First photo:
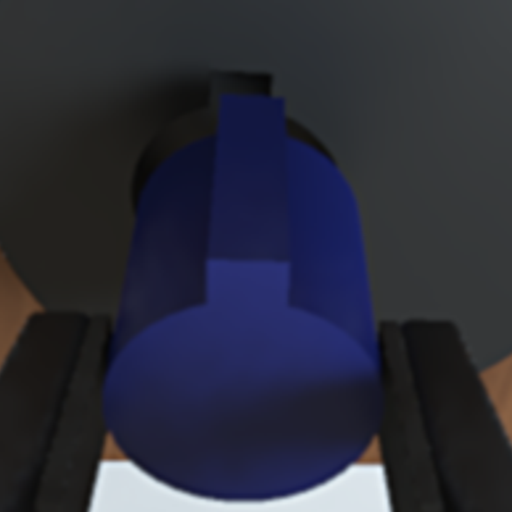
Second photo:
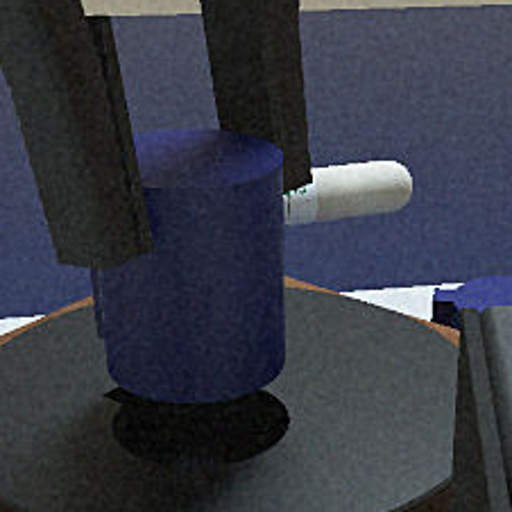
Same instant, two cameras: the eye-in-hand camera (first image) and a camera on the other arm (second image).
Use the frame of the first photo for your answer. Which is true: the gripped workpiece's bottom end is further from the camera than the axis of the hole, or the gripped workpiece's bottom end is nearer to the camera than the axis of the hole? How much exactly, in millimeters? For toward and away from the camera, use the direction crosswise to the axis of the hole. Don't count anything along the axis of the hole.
2.1 mm nearer

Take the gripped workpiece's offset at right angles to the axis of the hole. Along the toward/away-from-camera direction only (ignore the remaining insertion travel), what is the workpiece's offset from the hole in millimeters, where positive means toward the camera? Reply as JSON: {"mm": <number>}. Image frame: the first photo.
{"mm": 2.1}

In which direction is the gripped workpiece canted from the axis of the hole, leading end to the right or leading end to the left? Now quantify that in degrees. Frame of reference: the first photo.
0°
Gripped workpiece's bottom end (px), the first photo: (249, 229)
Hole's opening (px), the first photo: (238, 200)
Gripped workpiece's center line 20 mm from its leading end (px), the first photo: (247, 311)
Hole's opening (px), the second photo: (201, 420)
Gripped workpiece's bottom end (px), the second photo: (196, 360)
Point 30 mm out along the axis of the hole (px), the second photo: (193, 275)
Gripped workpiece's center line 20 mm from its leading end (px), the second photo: (191, 261)
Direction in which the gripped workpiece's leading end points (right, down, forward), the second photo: [-0.01, 0.85, 0.53]
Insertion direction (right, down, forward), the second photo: [-0.01, 0.85, 0.53]
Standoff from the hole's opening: 11.5 mm
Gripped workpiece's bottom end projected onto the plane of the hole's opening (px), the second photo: (199, 413)
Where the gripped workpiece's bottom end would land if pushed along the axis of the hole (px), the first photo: (250, 189)

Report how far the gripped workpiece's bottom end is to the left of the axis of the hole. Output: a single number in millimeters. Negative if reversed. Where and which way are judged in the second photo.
0.2
